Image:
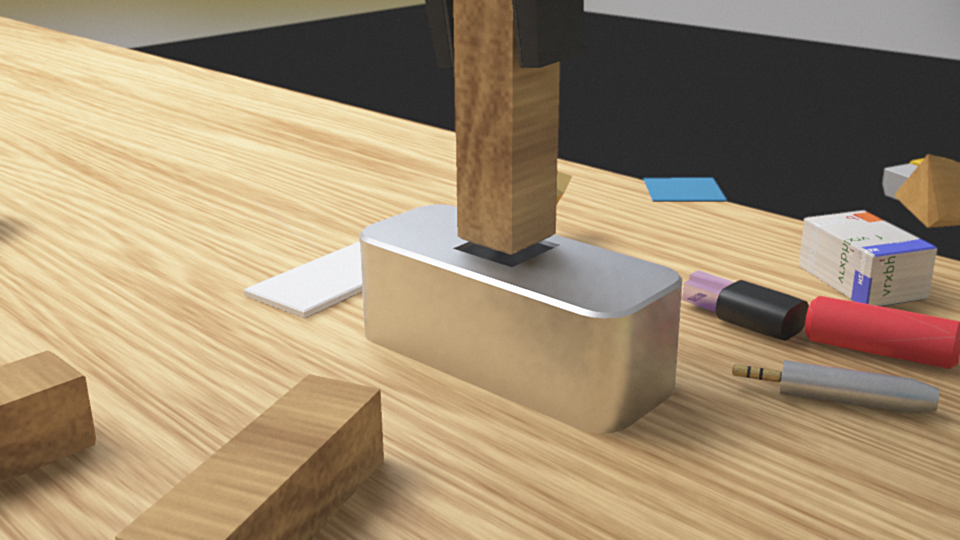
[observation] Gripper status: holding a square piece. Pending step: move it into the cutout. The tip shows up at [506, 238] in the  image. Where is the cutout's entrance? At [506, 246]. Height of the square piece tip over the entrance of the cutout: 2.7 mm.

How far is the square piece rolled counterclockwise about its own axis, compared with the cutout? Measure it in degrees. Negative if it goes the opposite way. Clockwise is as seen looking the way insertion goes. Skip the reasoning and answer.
0.0

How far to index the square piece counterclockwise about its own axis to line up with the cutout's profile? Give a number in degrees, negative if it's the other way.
0.0

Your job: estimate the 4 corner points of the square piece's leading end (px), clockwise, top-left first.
[462, 239], [502, 223], [550, 236], [511, 254]

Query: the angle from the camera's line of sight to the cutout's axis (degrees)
68.6°

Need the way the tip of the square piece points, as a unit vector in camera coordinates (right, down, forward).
[0.01, 0.93, 0.38]

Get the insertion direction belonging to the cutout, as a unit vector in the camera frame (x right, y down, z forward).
[0.01, 0.93, 0.38]

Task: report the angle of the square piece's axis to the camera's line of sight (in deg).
69.1°

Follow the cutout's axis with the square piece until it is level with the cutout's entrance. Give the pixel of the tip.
[506, 246]
